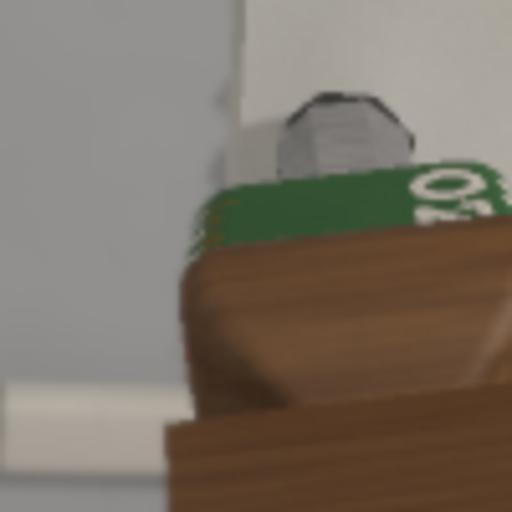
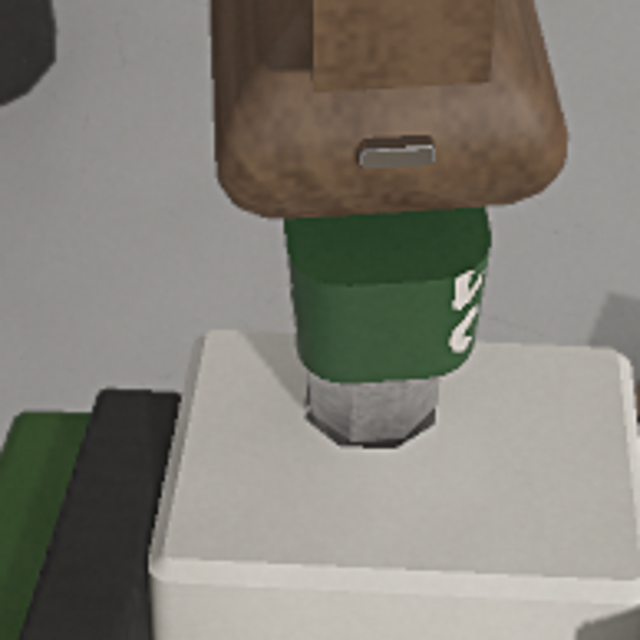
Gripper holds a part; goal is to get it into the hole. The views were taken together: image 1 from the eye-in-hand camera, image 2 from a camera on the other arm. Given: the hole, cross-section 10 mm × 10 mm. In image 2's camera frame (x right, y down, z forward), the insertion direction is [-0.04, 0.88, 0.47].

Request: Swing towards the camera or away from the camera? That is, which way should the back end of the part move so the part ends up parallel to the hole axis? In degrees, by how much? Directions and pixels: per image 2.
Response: 10° away

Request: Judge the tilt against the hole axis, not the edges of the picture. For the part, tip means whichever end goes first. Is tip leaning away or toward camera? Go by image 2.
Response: away

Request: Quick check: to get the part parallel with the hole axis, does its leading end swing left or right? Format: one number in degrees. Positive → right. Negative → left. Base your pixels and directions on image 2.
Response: -1
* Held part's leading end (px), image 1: (343,159)
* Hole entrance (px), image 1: (345,155)
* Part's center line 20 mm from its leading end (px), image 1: (362,290)
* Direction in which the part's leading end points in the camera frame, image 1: [-0.10, -0.35, 0.93]
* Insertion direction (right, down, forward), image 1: [0.07, -0.34, 0.94]
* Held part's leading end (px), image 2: (372,392)
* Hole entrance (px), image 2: (370,402)
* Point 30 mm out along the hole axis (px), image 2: (381,66)
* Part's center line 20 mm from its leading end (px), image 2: (375,206)
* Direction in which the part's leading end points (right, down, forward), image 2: [-0.03, 0.79, 0.61]
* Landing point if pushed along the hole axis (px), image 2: (372,402)
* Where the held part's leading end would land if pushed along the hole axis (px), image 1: (344,154)
